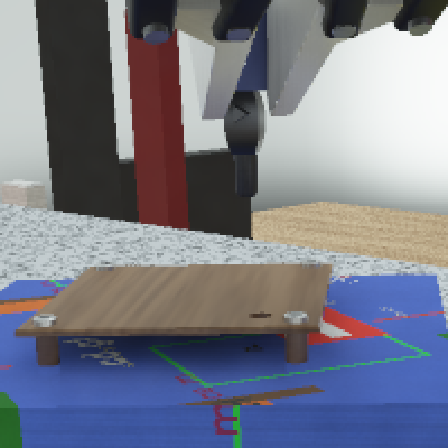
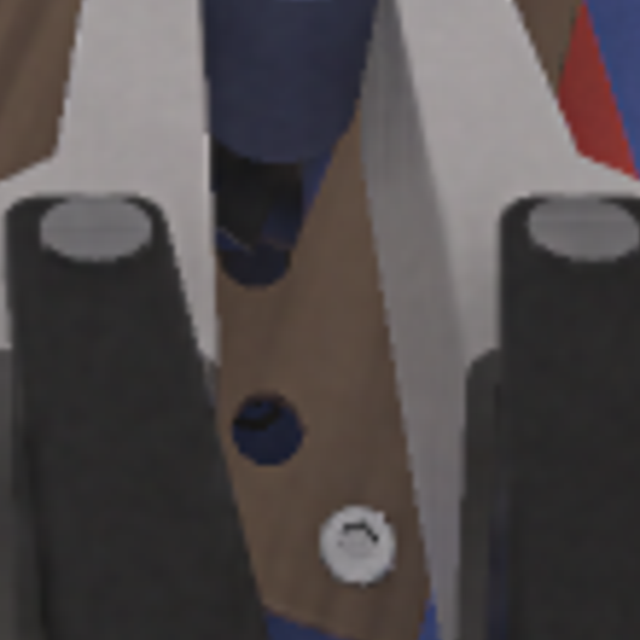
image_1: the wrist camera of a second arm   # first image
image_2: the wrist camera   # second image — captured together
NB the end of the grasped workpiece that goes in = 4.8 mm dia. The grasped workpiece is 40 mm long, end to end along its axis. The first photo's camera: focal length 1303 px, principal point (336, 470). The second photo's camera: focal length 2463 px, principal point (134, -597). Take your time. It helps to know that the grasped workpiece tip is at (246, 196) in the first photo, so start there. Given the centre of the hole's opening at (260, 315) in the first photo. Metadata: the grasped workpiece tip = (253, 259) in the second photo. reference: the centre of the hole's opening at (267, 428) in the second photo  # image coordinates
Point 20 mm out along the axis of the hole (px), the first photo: (256, 225)
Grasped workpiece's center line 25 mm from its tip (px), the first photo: (244, 75)
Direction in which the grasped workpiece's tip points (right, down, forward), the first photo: [0.00, 0.94, 0.33]
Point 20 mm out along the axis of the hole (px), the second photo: (280, 302)
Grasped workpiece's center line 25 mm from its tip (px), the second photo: (278, 59)
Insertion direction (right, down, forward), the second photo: [0.00, 0.71, 0.70]
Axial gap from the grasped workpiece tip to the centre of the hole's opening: 26.6 mm
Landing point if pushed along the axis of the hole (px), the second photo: (239, 432)
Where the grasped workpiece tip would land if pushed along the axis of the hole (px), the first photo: (251, 316)
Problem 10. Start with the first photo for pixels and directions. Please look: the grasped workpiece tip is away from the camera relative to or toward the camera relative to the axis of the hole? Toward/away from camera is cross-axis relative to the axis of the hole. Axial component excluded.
Toward
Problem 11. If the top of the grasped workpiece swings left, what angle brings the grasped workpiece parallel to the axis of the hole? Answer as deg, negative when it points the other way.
1.3
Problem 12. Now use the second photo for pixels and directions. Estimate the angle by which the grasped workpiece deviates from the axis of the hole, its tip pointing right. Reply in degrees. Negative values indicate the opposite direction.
-1.2
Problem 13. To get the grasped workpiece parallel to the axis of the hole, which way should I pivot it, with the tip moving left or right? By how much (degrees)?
Right, 1.2°
